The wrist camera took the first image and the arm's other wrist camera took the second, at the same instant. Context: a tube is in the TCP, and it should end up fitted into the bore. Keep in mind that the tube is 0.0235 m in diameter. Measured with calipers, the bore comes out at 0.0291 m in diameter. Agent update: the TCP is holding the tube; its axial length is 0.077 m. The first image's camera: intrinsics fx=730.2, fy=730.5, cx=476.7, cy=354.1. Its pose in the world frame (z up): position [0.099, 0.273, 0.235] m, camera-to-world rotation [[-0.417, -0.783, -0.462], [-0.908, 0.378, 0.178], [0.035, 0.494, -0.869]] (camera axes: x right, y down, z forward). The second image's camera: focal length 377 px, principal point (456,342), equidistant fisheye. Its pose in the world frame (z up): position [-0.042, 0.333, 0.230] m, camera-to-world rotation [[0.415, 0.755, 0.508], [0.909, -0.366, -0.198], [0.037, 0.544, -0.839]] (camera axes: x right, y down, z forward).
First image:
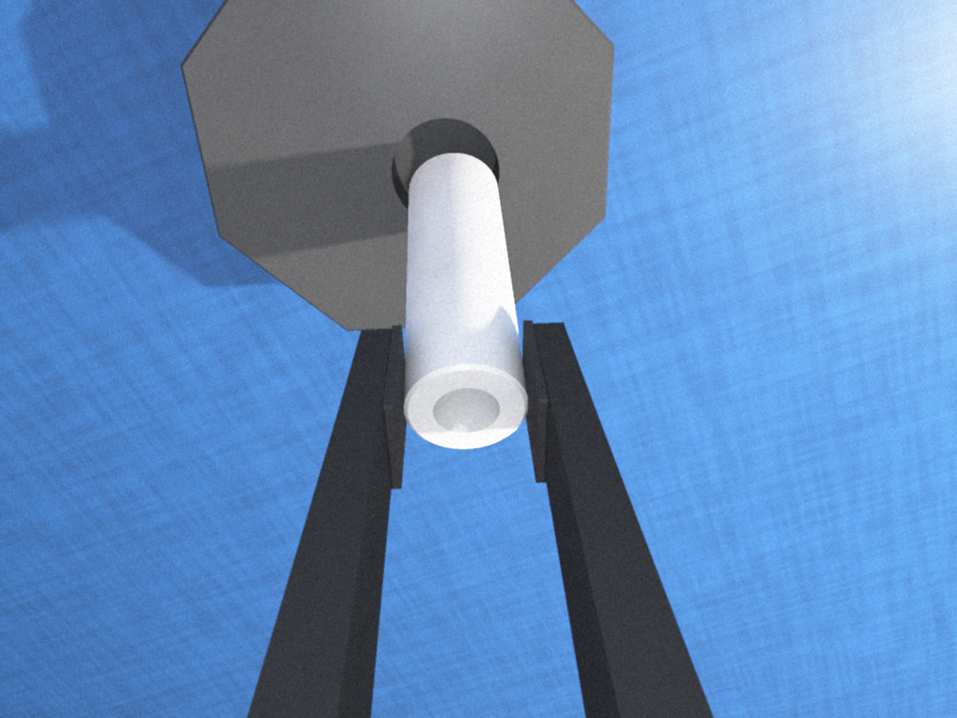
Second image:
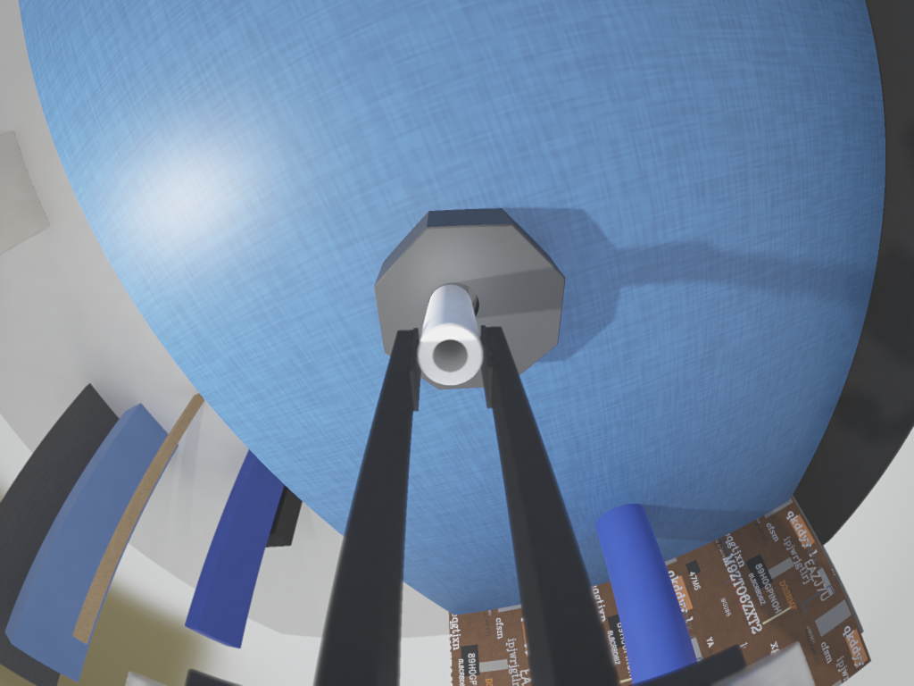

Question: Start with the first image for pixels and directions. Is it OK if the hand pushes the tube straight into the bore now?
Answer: No. Tilt the tube's tail end 14° to the near side, pivoting on its leading end. Move the tube 2 mm left and 4 mm to the near side. Then push it straight in.
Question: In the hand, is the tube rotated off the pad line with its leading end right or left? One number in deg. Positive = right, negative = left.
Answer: -1
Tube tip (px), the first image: (453,193)
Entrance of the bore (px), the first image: (445,173)
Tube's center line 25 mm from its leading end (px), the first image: (456,248)
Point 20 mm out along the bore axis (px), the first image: (445,196)
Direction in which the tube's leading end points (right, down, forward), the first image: [-0.05, -0.69, 0.72]
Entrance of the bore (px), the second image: (453,305)
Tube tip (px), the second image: (450,305)
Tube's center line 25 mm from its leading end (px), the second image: (450,317)
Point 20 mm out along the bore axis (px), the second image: (454,323)
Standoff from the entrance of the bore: 6 mm
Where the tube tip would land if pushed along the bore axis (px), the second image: (450,300)
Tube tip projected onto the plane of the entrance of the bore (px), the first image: (453,186)
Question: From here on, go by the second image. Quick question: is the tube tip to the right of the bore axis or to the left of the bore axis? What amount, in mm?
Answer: Left, 2 mm
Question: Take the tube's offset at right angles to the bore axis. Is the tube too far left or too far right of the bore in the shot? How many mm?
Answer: Left, 2 mm
